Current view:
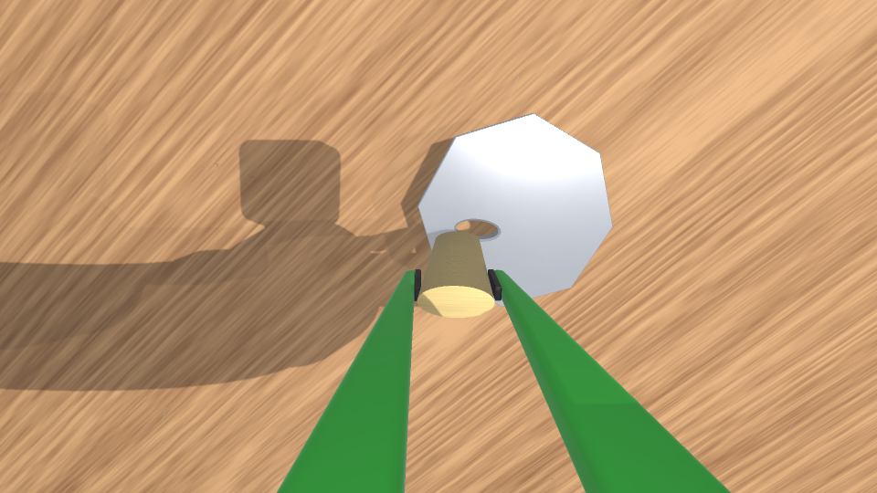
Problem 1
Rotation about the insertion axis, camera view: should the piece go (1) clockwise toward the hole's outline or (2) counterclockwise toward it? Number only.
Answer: 1
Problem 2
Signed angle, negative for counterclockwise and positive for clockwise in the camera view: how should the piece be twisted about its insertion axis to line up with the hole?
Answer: 6°
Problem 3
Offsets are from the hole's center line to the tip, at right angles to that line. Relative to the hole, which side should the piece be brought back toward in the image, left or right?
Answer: Right
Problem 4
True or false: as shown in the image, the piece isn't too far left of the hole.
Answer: False
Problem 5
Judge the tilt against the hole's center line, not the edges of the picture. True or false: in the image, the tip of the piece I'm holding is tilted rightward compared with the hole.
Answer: True
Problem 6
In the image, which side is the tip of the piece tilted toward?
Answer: Right
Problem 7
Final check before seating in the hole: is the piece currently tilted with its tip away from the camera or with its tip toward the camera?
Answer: It is tilted with its tip 6° away from the camera.
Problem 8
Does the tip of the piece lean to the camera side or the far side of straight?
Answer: It leans to the far side, by 6°.
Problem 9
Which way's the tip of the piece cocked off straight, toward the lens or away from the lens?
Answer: Away
